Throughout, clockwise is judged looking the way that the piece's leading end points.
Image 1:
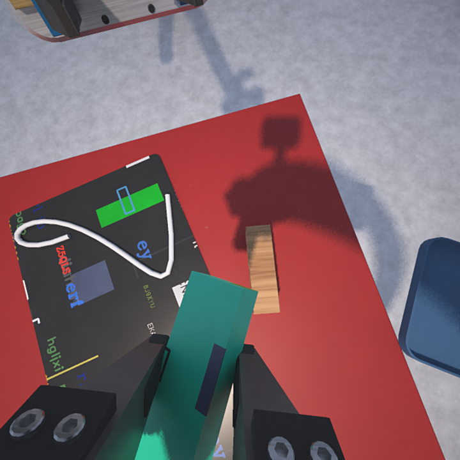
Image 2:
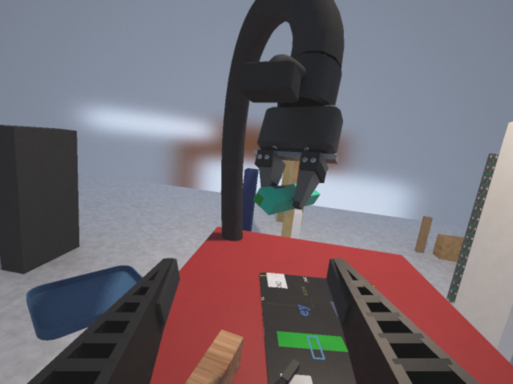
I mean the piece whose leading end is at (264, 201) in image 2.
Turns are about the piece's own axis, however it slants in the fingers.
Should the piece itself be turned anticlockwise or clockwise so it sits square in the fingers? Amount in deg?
29° clockwise
